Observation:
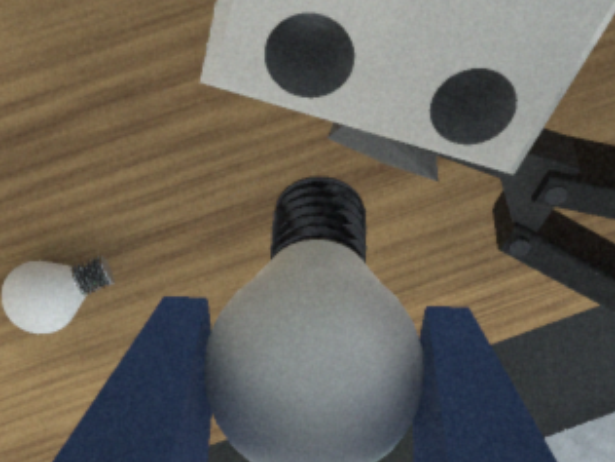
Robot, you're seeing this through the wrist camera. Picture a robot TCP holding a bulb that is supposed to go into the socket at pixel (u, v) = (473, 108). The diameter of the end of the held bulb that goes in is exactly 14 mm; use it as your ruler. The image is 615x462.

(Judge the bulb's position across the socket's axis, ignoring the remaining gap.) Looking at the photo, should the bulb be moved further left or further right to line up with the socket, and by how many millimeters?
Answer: Further right, 25.4 mm

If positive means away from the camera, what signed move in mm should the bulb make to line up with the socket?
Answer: +6.1 mm

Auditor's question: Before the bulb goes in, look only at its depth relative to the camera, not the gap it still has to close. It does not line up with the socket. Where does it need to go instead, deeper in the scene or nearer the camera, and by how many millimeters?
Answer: Deeper in the scene, 6.1 mm

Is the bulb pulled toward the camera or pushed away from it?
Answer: pulled
